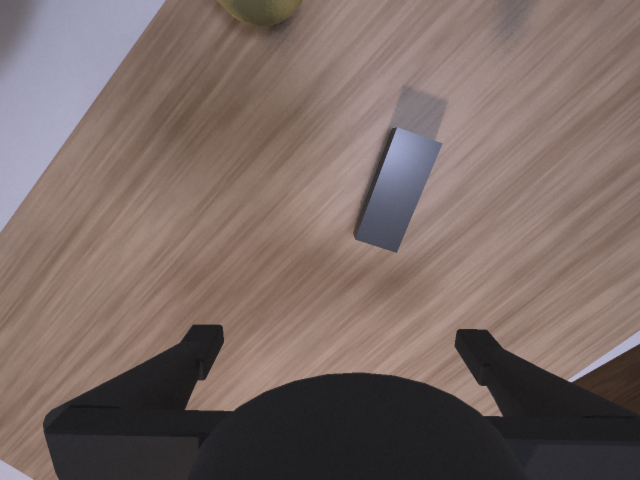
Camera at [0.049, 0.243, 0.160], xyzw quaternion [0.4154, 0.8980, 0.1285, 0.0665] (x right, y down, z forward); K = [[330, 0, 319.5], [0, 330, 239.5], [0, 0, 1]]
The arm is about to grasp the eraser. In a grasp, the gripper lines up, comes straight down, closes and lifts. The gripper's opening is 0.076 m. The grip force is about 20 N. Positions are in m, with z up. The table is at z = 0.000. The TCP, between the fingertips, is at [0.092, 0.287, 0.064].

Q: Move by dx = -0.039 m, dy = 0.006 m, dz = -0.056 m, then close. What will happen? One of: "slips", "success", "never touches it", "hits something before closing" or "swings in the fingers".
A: success

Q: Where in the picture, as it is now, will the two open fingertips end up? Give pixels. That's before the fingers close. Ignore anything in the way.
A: [318, 218] and [480, 221]
